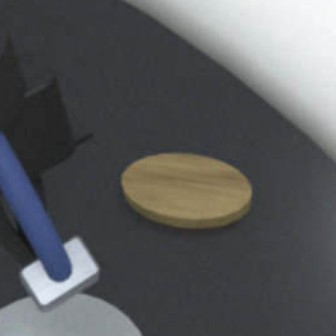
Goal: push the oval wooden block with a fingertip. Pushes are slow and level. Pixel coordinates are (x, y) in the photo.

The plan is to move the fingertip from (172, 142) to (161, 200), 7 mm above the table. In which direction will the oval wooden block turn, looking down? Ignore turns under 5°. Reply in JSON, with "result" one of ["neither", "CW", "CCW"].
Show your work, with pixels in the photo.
In the photo, it goes mostly down.
The center of mass is at (186, 189).
The push's line passes left of the center of mass.
Pushing down, left of the center of mass, turns it counterclockwise.
Answer: {"result": "CCW"}
